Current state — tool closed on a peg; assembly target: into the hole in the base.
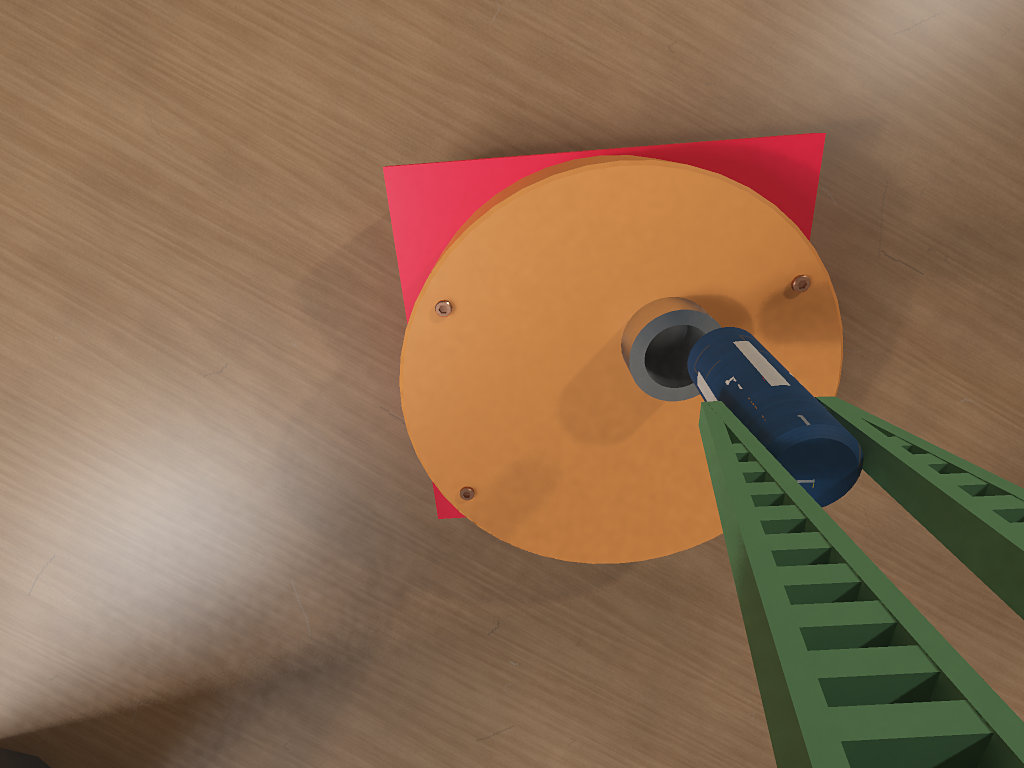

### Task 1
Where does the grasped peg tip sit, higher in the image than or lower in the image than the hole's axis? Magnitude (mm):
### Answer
Higher, 6 mm

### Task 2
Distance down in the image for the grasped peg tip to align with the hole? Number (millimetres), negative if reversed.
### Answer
6

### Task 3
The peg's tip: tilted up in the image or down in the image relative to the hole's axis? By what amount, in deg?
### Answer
Up, 0.9 degrees

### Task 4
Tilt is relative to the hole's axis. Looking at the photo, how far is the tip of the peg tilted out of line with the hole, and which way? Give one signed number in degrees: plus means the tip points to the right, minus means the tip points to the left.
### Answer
2.6°

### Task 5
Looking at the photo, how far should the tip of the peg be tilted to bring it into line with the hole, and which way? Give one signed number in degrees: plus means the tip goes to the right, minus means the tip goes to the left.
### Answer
-2.6°

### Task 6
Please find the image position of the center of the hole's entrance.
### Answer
(678, 357)

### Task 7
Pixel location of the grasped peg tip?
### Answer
(722, 358)

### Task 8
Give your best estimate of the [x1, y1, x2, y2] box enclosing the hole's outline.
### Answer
[644, 324, 713, 387]

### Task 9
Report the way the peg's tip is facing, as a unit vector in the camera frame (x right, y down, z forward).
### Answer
[0.04, -0.43, 0.90]

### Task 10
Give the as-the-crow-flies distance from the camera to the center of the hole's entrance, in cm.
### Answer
15.1 cm

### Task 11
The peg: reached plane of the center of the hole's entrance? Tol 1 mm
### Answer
No

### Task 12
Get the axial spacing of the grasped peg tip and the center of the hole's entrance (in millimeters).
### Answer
16 mm

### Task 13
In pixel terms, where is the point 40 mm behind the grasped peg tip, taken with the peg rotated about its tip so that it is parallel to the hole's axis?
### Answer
(806, 448)

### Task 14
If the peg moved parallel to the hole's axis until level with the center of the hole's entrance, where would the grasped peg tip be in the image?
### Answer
(700, 335)

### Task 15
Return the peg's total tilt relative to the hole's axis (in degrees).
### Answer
2.7 degrees
